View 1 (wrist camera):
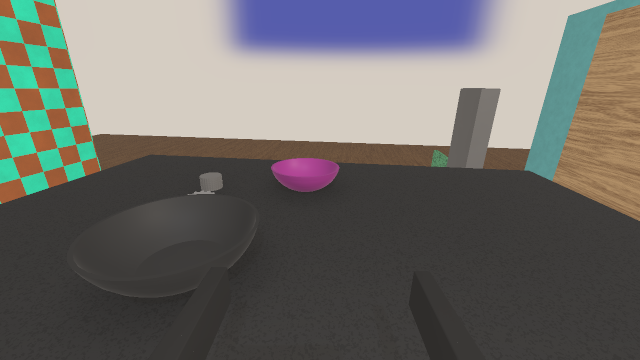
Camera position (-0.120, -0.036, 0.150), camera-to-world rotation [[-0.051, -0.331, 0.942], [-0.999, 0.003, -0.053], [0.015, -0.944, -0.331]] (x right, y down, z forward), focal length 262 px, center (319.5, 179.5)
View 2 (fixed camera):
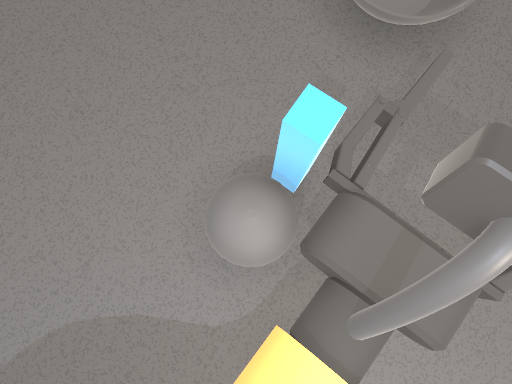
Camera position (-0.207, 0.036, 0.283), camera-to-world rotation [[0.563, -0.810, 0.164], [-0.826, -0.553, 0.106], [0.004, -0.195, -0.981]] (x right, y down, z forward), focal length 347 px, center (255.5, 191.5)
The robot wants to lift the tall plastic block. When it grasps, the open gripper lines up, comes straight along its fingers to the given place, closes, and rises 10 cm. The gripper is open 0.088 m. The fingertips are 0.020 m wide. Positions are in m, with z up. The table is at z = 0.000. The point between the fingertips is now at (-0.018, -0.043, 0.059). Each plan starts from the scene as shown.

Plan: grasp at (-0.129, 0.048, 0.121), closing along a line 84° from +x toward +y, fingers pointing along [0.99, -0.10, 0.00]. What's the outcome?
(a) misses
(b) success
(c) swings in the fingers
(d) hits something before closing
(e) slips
b

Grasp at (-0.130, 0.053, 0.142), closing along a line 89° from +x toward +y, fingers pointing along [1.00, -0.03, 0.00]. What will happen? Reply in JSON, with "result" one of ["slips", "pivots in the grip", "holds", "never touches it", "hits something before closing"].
{"result": "never touches it"}

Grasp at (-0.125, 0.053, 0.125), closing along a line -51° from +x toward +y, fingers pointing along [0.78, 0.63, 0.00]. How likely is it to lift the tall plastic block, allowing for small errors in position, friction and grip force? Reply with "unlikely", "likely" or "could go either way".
could go either way

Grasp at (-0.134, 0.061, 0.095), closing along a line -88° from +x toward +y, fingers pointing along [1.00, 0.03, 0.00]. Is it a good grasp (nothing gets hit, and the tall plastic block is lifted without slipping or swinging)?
Yes.

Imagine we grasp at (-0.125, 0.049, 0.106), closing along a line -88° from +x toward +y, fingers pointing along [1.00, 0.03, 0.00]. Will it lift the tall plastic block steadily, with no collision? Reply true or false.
true
